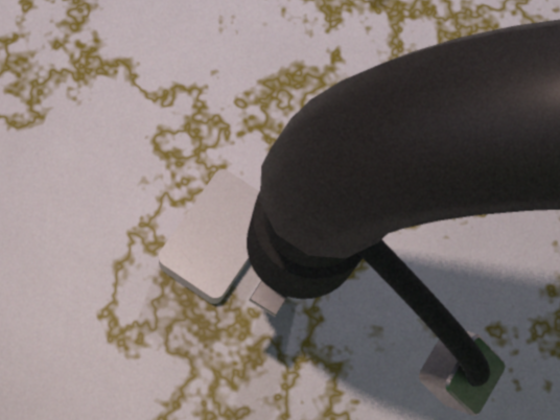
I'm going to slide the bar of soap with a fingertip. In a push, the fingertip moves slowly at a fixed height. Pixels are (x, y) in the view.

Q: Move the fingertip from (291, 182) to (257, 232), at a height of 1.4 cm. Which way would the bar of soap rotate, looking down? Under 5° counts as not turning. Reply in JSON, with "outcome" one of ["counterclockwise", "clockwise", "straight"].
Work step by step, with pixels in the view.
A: In the view, it goes mostly down.
The center of mass is at (218, 236).
The push's line passes right of the center of mass.
Pushing down, right of the center of mass, turns it clockwise.
Answer: {"outcome": "clockwise"}
